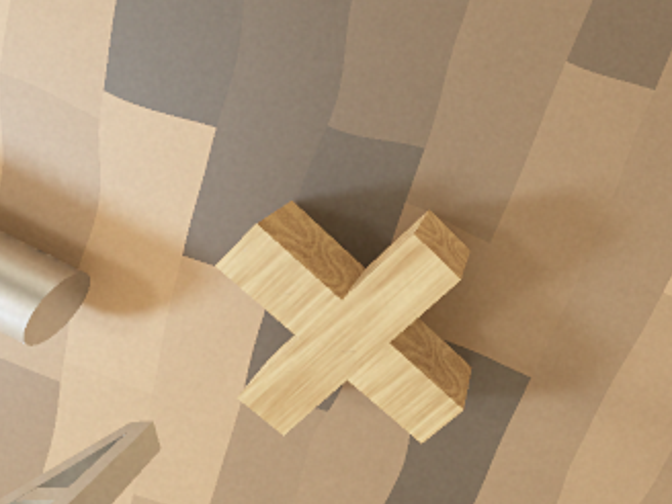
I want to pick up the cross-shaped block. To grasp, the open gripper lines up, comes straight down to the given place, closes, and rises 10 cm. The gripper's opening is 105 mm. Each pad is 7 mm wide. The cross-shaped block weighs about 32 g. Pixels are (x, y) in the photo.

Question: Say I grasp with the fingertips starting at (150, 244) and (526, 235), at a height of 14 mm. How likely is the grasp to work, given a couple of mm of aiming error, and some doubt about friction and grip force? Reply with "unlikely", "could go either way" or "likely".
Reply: could go either way
